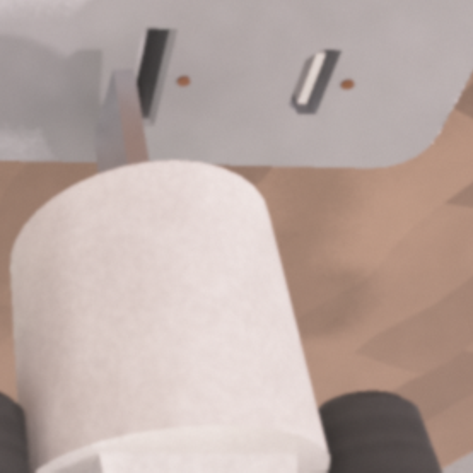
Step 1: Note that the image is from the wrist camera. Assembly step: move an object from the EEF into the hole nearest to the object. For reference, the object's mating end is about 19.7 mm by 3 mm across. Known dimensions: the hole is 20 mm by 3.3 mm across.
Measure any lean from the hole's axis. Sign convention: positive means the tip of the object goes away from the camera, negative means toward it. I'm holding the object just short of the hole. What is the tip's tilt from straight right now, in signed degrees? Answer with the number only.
-10
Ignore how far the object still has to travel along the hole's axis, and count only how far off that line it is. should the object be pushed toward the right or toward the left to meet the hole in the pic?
toward the right
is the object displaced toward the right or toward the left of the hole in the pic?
toward the left
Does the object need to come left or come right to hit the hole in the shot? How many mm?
Right, 6.1 mm
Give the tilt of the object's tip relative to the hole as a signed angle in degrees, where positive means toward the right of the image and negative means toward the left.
+2°
